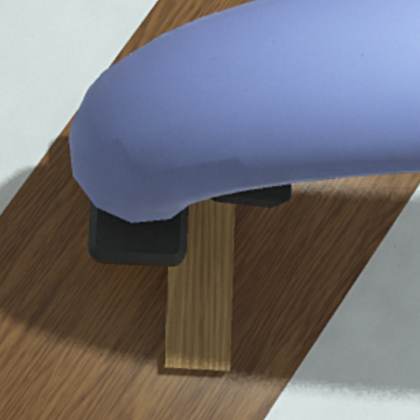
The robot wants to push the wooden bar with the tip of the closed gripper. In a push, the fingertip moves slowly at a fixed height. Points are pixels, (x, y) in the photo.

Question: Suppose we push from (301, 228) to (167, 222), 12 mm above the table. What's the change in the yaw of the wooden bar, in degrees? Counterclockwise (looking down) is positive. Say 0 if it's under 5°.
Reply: 36
